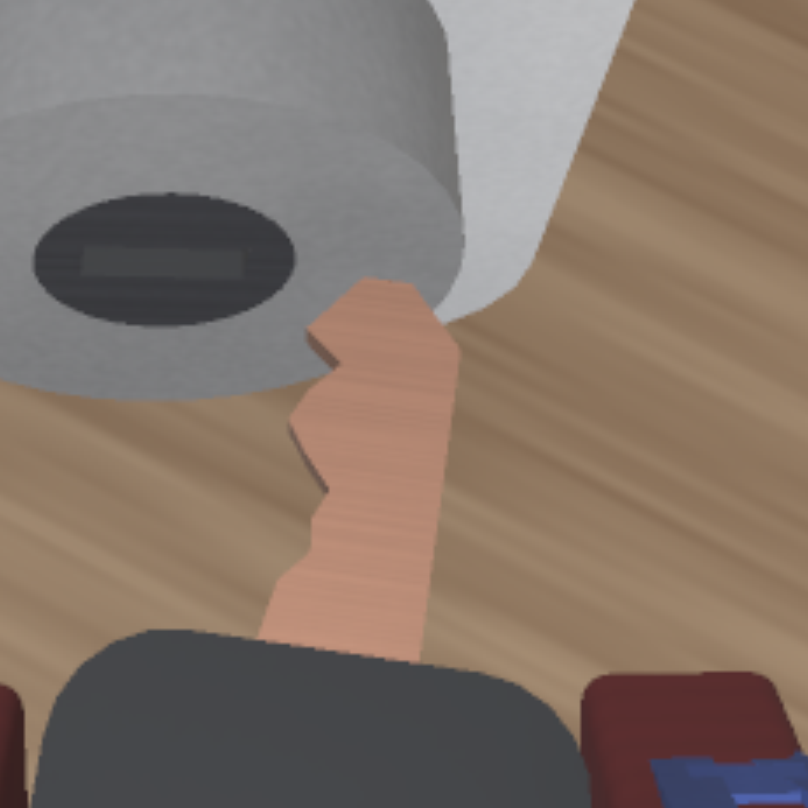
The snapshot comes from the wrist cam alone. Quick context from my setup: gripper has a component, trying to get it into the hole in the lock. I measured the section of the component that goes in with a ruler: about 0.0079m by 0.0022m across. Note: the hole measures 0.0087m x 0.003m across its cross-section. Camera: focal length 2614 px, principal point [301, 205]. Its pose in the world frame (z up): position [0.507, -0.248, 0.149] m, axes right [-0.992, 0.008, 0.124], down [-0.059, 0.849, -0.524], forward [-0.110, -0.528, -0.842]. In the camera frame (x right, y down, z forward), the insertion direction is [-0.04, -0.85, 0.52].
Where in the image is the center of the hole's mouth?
[164, 262]

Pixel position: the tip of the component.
[387, 288]

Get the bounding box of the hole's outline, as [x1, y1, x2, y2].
[80, 245, 249, 278]

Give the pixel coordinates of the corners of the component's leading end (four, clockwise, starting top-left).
[363, 276], [412, 283], [410, 299], [362, 292]

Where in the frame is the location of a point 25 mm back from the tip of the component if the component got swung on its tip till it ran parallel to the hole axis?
[421, 782]

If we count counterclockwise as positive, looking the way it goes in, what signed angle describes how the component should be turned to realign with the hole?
-7°

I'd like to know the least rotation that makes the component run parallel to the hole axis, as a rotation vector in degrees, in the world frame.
[11, 0, 10]

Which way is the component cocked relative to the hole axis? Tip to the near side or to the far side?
Near side

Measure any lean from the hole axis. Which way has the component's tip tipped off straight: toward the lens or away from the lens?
Toward the lens, by 10°.

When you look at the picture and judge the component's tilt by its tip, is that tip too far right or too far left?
The tip is too far right.

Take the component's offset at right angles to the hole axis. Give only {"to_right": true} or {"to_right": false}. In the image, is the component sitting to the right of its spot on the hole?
{"to_right": true}

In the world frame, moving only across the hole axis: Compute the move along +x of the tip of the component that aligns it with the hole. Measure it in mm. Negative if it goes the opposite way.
10.0

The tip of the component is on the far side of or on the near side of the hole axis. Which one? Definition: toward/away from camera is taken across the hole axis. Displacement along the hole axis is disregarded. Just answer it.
Near side

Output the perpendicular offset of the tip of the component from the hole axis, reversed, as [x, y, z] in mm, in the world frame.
[10.0, 0.3, -9.6]

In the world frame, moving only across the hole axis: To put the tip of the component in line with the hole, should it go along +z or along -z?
-z
